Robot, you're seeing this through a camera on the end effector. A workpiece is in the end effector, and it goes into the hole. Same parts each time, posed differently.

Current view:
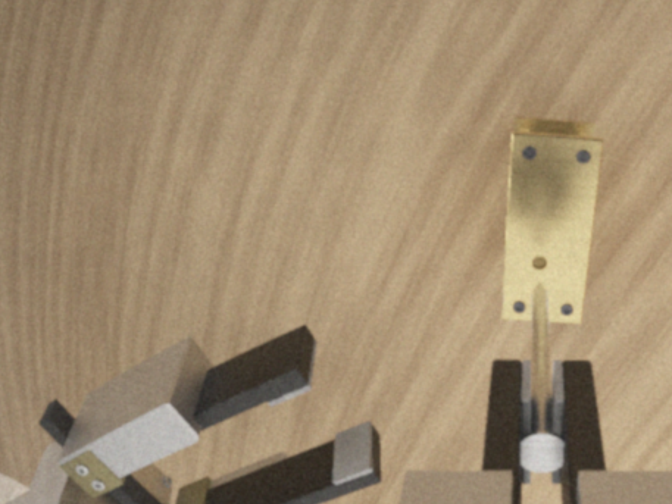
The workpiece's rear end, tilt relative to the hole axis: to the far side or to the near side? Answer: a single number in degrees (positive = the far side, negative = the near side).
0
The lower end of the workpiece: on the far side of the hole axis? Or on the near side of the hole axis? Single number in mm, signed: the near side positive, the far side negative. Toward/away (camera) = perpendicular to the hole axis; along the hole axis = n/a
0.0

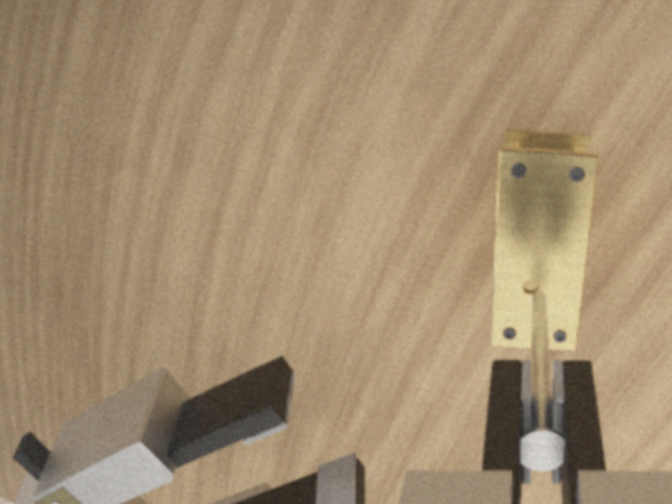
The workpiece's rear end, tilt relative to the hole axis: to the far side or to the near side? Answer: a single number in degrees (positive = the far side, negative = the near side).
-2
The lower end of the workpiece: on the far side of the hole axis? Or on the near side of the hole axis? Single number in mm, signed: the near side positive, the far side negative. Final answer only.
-0.3

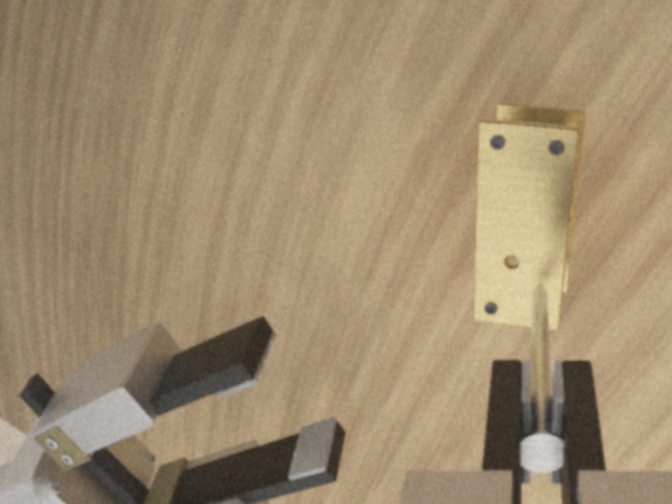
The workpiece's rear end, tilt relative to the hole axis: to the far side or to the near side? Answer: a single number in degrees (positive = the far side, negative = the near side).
-3
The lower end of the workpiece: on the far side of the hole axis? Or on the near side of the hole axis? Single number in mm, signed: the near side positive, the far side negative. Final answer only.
-3.6

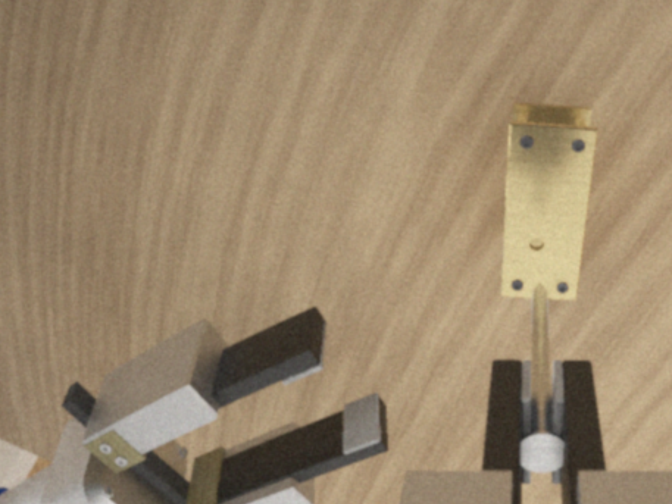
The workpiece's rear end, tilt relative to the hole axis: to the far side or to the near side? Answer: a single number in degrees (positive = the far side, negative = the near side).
-5
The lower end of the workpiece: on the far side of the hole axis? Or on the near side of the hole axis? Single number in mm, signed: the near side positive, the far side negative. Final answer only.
0.8

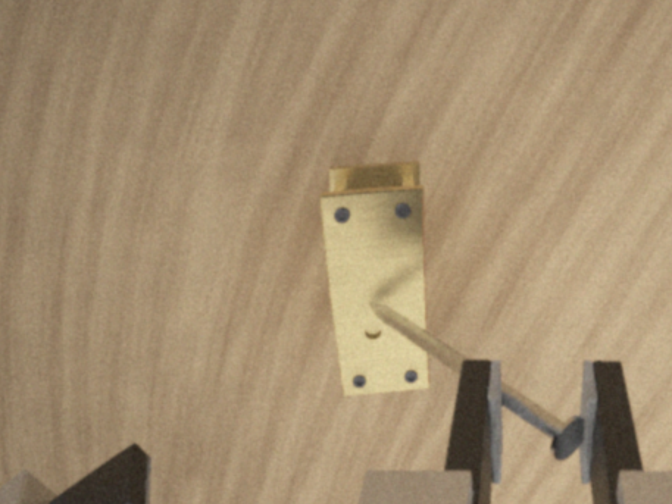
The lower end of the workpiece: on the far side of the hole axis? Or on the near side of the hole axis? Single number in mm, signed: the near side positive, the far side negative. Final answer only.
9.6

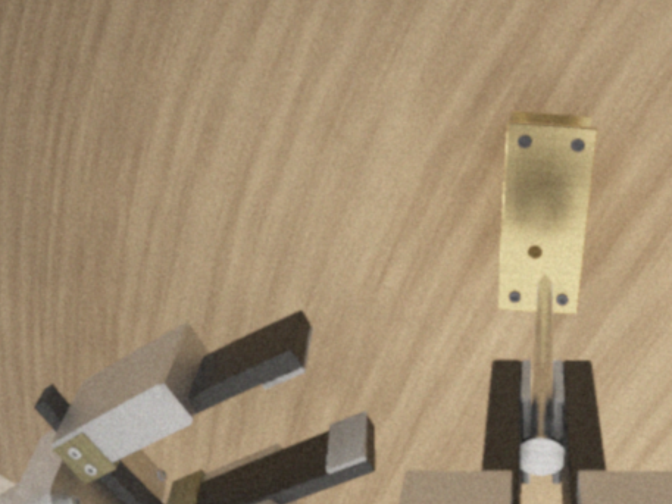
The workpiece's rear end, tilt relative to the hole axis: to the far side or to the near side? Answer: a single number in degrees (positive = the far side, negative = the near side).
5
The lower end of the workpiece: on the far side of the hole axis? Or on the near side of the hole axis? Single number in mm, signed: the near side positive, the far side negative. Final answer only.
-0.4

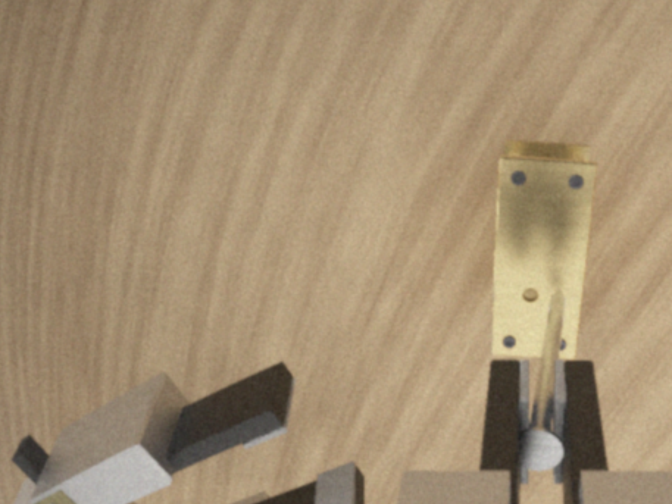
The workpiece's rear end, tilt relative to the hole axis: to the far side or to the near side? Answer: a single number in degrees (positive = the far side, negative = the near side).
0
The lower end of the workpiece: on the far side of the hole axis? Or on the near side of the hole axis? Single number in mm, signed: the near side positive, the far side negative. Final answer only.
1.7
